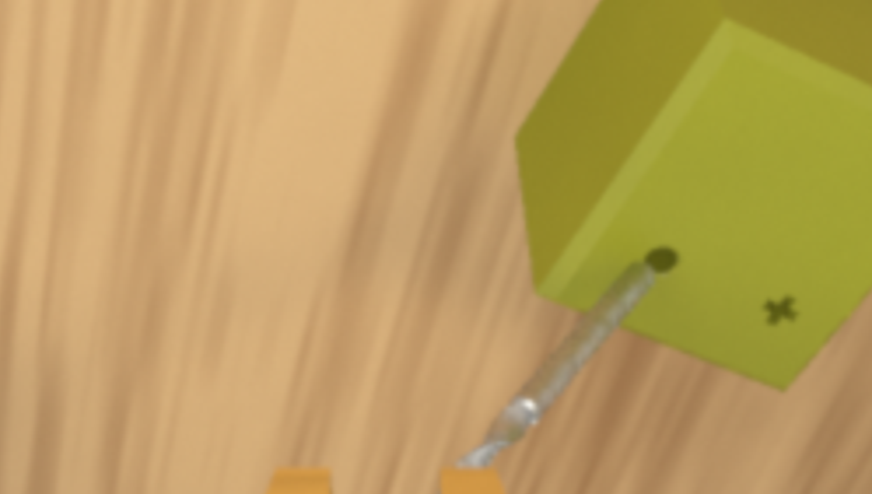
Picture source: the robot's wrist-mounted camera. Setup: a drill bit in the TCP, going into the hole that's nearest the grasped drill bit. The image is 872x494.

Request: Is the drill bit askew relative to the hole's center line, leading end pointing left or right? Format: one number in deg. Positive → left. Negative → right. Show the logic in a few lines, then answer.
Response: Leading end at (642, 272)
30 mm back along its center line: (502, 435)
If it were straight, that would be at (687, 473)
The difference has a component of 172.4 px left
At about 10.95 px/mm, that's 172.4 / 10.95 = 15.7 mm
Its rear end leans asin(15.7 / 30) = 32° that way, so its leading end points right
Answer: -32
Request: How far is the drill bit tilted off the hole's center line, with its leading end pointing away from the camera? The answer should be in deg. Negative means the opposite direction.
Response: 11
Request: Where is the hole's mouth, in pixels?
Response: (661, 262)
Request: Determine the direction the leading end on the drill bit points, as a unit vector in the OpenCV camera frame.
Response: [0.54, -0.52, 0.66]
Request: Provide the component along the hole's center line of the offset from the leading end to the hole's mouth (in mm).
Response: 2.1
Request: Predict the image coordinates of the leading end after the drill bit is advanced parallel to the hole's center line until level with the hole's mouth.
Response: (640, 260)
